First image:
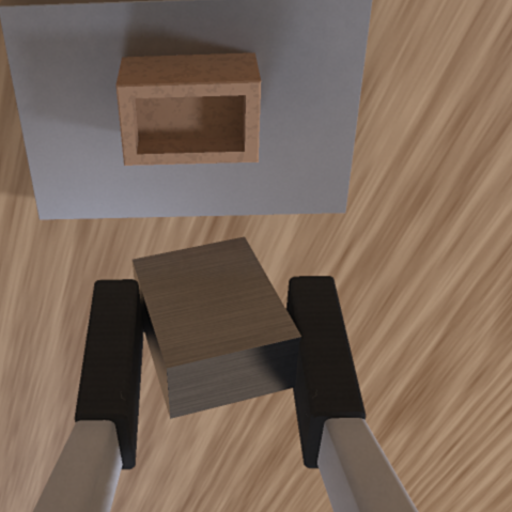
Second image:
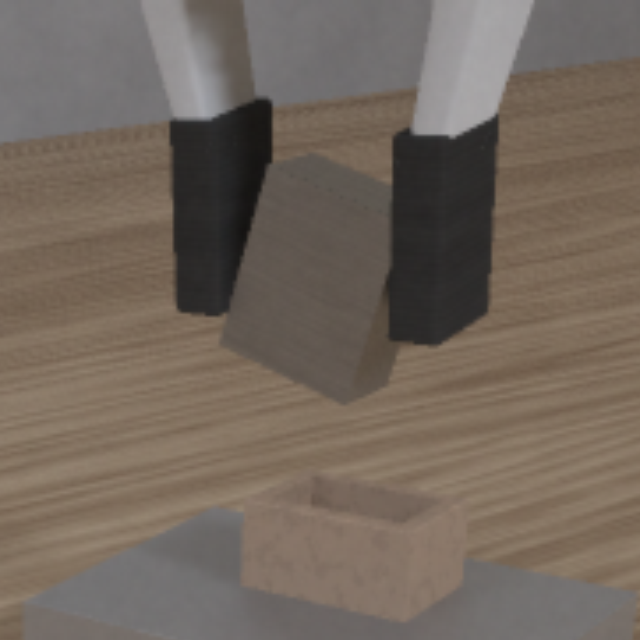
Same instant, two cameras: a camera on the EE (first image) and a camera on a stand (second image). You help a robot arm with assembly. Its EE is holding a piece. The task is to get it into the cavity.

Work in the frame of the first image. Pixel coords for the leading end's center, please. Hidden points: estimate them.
(190, 272)

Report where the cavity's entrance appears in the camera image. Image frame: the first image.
(189, 125)

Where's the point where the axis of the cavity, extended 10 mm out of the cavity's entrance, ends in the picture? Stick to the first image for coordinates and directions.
(189, 146)

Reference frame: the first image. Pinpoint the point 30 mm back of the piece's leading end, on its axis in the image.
(233, 373)

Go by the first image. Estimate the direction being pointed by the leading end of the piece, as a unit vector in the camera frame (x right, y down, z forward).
[-0.25, -0.52, 0.82]

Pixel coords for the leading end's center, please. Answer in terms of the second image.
(302, 365)

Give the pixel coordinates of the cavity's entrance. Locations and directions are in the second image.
(356, 499)

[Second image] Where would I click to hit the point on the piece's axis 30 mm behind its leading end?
(355, 193)

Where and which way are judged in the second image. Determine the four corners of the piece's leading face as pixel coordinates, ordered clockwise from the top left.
(218, 344), (262, 328), (386, 386), (345, 405)

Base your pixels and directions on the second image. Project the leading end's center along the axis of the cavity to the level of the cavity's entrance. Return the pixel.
(294, 530)

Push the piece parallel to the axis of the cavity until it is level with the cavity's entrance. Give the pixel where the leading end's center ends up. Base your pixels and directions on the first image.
(190, 197)

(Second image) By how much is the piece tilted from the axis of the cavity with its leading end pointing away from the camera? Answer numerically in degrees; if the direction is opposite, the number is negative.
7.5

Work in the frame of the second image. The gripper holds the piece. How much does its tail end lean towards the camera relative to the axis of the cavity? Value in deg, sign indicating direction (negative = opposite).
7.5

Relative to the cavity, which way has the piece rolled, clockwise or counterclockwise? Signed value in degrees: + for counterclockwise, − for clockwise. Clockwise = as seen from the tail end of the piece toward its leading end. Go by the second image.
0.0

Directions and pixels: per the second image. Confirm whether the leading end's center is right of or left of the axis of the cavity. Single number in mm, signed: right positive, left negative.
-10.8

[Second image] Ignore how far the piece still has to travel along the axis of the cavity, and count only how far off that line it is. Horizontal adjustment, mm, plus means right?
10.8 mm

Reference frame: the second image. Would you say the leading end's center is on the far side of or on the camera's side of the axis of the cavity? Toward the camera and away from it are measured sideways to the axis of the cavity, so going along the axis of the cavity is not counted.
camera's side

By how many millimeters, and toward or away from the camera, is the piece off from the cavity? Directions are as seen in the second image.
18.8 mm toward the camera.

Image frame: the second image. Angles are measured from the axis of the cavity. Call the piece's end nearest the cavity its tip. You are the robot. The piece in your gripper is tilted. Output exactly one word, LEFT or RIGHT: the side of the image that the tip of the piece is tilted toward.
LEFT

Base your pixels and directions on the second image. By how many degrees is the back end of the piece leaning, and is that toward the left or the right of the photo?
13.9°, toward the right.
